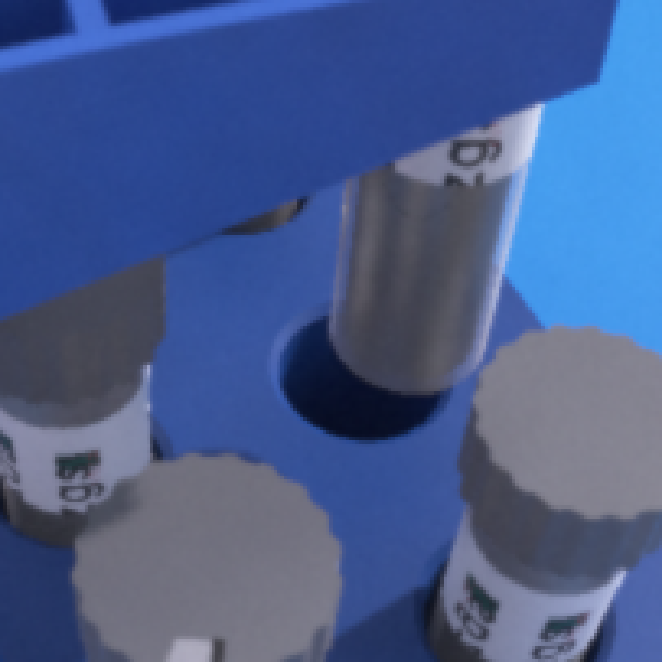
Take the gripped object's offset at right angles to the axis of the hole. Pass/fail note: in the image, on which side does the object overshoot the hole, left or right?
Right
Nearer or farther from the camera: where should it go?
farther
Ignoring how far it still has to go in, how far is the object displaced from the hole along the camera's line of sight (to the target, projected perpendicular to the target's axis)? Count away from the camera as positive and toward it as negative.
-7.6 mm
